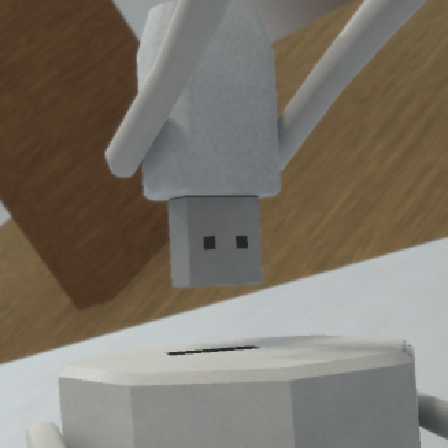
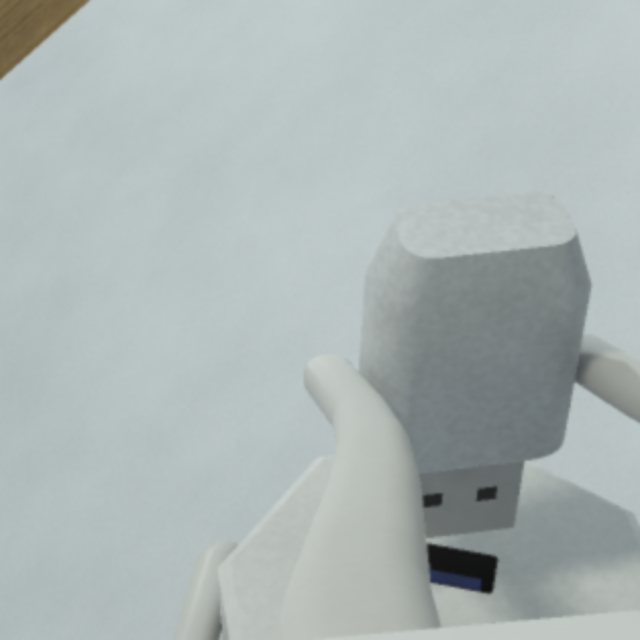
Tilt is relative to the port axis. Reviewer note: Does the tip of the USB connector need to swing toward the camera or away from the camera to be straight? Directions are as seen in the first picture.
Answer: The tip needs to swing 3° away from the camera.
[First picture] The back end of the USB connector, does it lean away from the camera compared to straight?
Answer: Yes
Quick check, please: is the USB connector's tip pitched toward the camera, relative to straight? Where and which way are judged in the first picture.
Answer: Yes
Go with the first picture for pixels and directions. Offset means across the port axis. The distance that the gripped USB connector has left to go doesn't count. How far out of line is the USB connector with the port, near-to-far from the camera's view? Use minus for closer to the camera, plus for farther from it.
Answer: -0.7 mm
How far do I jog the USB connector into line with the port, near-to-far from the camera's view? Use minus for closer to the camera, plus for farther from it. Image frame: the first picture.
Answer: +0.7 mm
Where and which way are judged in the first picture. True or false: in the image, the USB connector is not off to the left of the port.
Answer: True
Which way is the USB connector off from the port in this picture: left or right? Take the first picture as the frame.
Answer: right
